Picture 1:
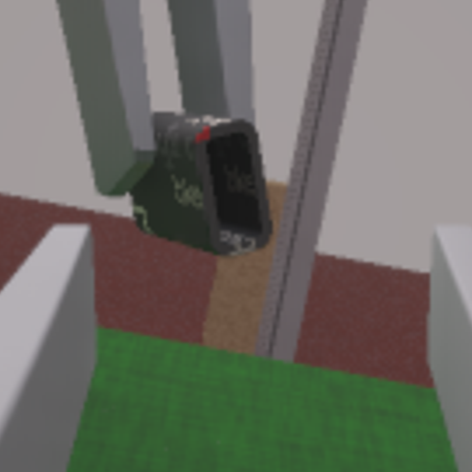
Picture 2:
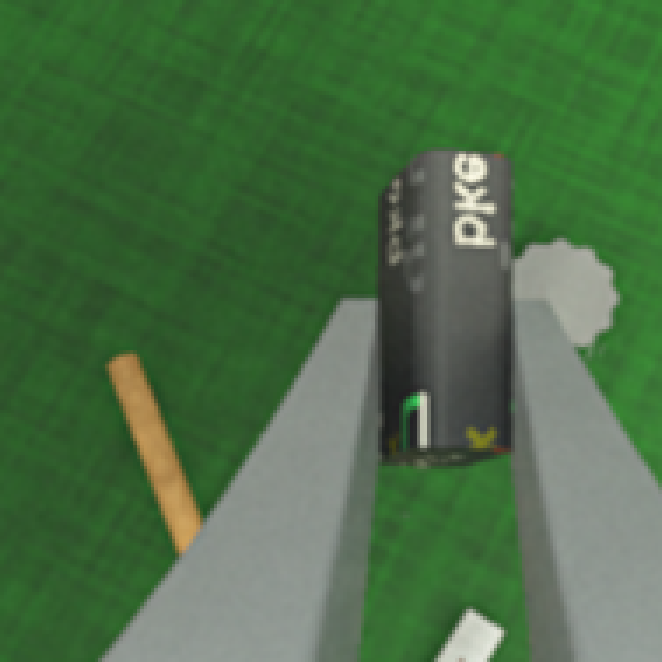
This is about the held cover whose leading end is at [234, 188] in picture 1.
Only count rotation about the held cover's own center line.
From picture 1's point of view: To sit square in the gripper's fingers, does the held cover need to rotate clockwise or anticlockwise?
clockwise
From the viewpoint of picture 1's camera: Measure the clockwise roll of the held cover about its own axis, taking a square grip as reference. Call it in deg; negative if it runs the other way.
-17
